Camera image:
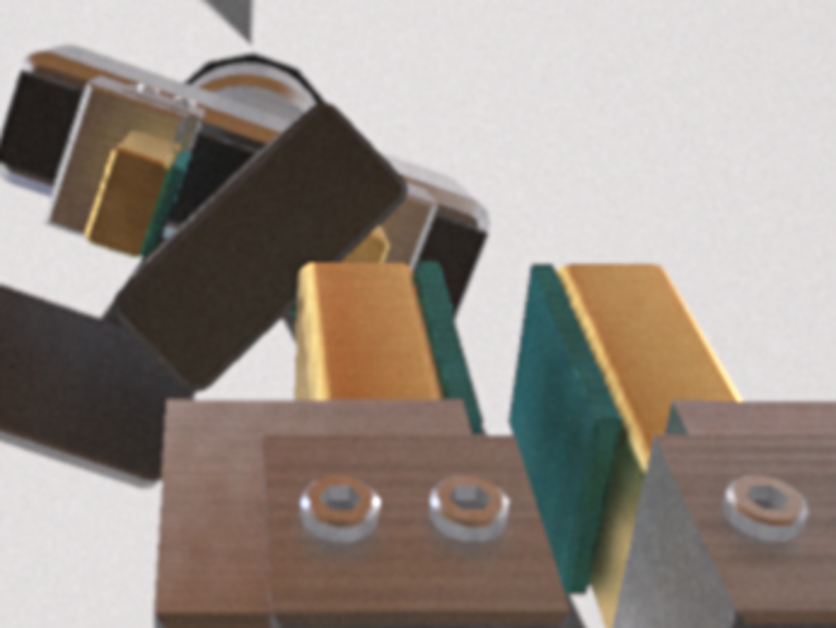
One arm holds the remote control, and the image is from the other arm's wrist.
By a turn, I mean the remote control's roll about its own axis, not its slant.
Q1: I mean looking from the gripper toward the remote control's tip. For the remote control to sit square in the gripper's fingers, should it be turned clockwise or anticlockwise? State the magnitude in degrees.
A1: 27.3° clockwise
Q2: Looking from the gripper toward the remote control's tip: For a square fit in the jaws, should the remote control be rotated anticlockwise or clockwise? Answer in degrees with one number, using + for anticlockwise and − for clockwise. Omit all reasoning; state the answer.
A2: -27.3
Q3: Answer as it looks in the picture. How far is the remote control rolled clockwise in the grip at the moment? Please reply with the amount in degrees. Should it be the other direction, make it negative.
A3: 27.3
